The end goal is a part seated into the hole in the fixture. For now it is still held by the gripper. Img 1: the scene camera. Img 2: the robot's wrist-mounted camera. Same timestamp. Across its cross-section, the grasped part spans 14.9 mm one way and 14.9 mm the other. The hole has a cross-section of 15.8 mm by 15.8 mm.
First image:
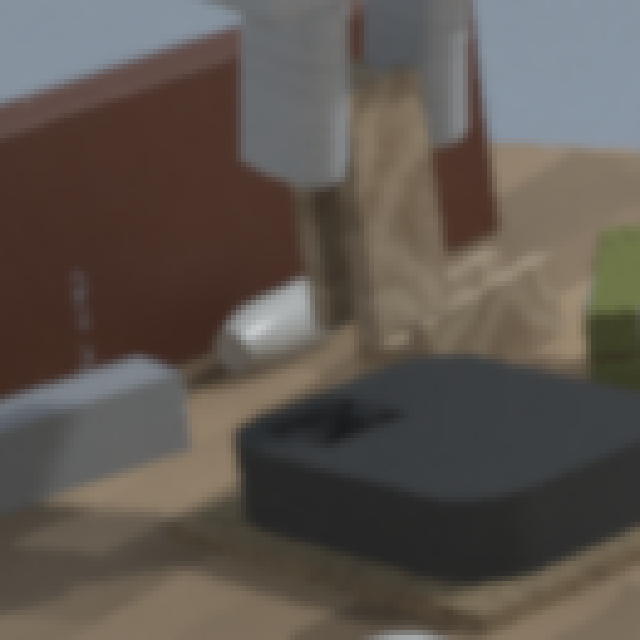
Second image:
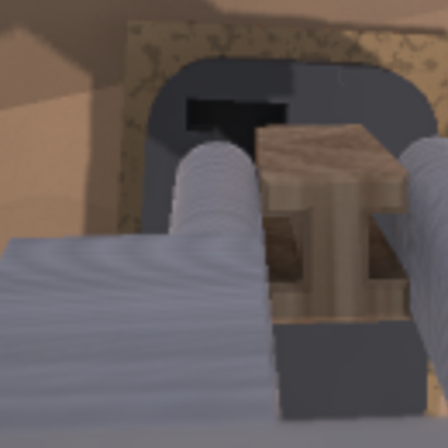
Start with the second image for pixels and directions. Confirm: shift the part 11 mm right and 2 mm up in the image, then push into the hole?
No. That move goes the wrong way. Turn the part 4° clockwise, as seen from its tail end. Shift the part 11 mm left and 2 mm up in the image. Then slide it straight in.
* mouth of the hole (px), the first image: (335, 422)
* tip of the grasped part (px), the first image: (383, 320)
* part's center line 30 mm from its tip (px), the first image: (356, 135)
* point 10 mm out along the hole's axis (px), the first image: (326, 360)
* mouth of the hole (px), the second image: (235, 151)
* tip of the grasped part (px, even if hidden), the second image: (309, 177)
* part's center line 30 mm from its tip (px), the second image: (328, 227)
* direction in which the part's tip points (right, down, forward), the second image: [-0.02, 0.02, 1.00]
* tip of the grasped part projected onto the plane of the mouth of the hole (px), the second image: (303, 162)
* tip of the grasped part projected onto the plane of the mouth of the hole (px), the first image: (394, 401)
